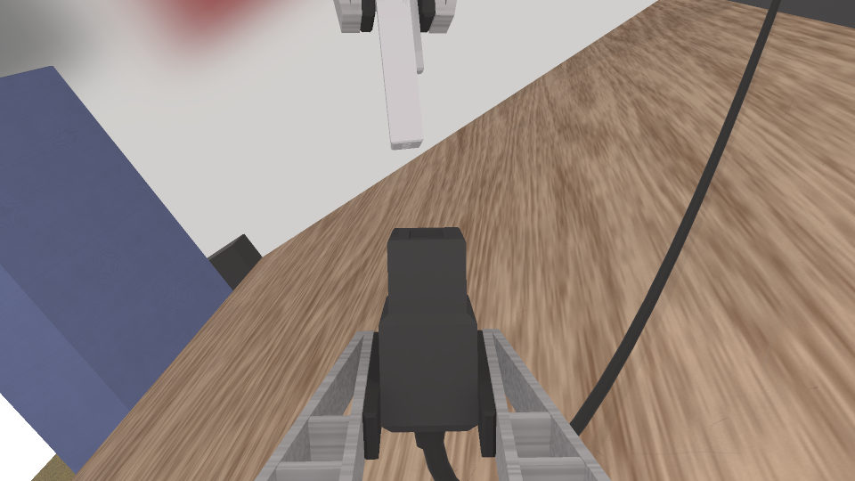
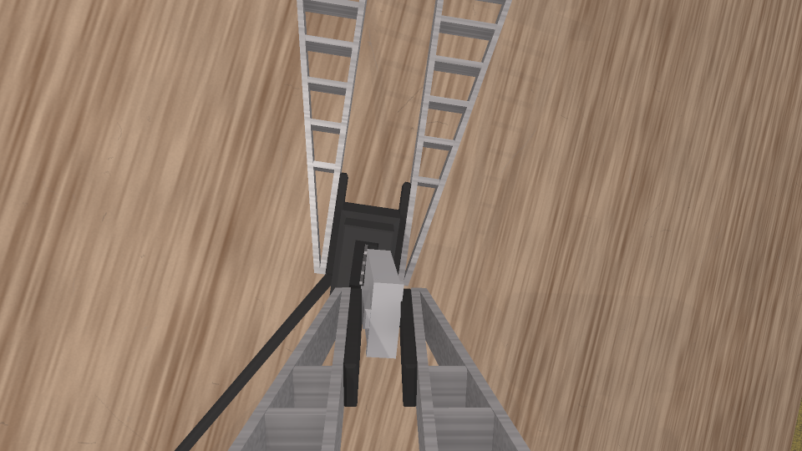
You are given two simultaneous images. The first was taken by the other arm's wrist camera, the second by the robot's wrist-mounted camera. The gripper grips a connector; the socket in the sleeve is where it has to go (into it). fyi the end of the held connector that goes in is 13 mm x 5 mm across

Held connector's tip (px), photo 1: [406, 146]
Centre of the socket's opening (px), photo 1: [426, 233]
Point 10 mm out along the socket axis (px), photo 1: [425, 172]
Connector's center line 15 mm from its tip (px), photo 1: [397, 52]
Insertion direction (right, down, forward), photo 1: [0.02, 0.99, 0.11]
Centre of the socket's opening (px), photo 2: [363, 269]
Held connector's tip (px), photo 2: [375, 278]
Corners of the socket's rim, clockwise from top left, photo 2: [355, 240], [378, 243], [370, 298], [347, 295]
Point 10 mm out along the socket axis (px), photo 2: [361, 279]
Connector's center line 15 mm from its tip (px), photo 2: [380, 301]
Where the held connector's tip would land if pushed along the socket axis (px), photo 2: [376, 263]
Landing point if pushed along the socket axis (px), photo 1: [408, 234]
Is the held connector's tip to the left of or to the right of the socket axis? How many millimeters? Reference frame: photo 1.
3.0 mm left
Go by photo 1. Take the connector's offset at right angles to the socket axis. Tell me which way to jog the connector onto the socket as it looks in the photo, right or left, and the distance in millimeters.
Right, 3.0 millimeters
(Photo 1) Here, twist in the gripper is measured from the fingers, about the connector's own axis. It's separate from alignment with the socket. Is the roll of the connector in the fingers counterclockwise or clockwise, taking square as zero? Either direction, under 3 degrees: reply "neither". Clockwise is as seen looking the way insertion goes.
Clockwise
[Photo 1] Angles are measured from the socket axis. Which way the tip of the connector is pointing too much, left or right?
It points too much to the right.
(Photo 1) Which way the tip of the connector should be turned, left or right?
It should be turned to the left.
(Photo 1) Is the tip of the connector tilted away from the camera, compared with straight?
No
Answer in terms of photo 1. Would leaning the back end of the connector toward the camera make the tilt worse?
No
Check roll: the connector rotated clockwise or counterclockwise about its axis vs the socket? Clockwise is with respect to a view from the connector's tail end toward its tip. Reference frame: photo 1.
Counterclockwise
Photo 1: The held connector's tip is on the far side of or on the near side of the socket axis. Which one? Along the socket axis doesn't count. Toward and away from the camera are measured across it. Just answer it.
Near side
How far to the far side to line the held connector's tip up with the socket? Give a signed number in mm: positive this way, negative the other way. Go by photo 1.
+1.7
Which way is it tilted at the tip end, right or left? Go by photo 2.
left
